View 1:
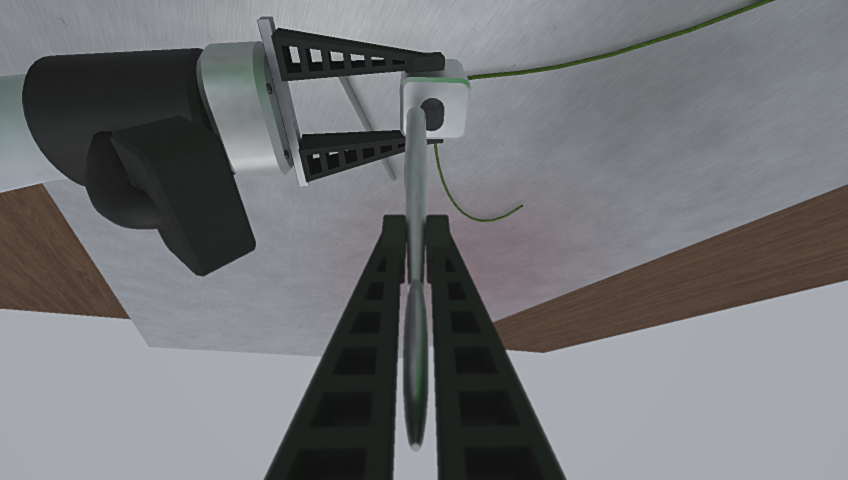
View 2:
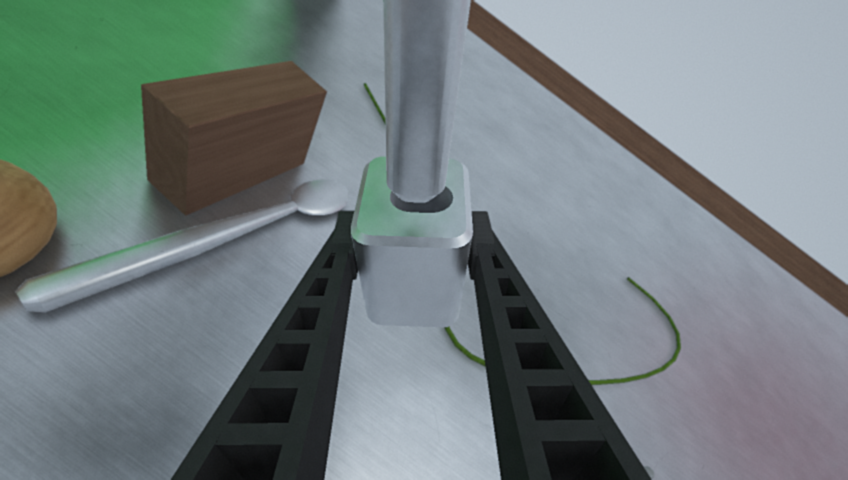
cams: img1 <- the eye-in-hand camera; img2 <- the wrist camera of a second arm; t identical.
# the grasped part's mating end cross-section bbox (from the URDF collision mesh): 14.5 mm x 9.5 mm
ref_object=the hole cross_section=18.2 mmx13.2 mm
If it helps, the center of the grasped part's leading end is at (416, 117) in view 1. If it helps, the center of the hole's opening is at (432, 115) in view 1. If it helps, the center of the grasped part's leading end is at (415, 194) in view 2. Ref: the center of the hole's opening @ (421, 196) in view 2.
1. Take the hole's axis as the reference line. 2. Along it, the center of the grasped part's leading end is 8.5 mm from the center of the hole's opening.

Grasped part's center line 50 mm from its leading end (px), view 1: (416, 165)
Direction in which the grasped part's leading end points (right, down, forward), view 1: [-0.02, -0.65, 0.76]
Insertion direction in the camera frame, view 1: [-0.02, -0.61, 0.79]
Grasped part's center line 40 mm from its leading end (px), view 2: (425, 23)
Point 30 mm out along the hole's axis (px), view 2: (422, 97)
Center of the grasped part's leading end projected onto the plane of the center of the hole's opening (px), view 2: (415, 218)
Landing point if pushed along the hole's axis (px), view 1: (416, 112)

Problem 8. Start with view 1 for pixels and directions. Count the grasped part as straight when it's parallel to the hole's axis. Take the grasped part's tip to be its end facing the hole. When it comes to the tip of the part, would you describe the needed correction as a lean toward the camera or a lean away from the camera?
Away

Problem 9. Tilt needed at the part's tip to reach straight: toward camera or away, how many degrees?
Away, 2.6°

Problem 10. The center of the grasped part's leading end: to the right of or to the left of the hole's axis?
Left

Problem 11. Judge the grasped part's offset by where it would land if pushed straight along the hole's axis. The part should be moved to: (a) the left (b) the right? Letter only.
b

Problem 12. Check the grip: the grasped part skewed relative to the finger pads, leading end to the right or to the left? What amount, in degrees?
0.0°

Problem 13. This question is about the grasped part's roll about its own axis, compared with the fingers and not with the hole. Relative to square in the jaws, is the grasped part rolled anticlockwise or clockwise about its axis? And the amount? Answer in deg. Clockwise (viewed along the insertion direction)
0.0°

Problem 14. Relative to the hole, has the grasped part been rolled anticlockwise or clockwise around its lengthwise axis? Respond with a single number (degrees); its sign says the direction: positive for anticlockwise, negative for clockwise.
0.9

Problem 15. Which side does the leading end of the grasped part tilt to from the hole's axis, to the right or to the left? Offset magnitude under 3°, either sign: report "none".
none

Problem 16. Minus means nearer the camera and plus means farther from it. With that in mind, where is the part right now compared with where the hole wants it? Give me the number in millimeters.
-2 mm

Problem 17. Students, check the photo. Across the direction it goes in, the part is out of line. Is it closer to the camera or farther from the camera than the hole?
Closer
